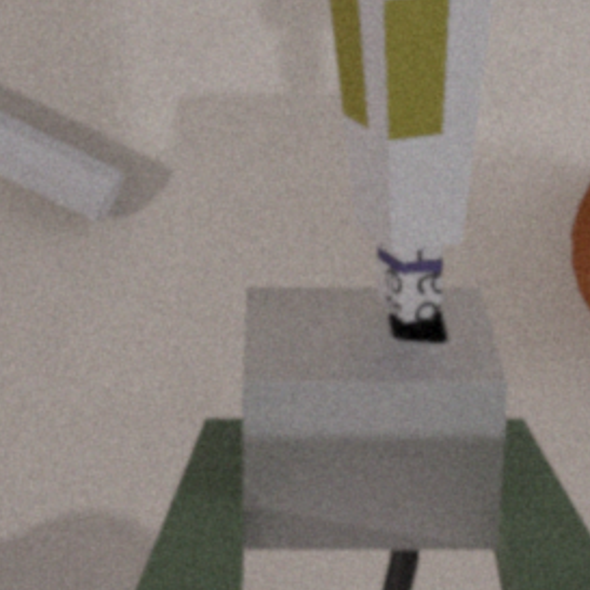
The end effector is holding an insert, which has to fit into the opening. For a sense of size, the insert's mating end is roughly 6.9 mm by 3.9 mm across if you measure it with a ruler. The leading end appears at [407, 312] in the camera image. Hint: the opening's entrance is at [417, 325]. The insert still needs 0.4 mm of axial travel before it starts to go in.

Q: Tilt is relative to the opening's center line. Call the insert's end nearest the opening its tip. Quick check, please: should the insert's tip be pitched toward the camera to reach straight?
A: No

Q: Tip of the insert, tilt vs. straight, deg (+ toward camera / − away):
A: 2°

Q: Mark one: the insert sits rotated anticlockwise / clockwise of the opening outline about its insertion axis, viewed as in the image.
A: anticlockwise

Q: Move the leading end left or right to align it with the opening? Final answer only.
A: Right

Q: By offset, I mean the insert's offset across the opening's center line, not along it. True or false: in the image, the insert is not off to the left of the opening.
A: False

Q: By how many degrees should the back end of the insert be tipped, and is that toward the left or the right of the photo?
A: 2°, toward the right.

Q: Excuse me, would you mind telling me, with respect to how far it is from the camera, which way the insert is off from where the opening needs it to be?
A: Too far from the camera
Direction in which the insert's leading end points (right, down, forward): [0.03, 0.93, 0.37]
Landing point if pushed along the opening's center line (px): [407, 316]
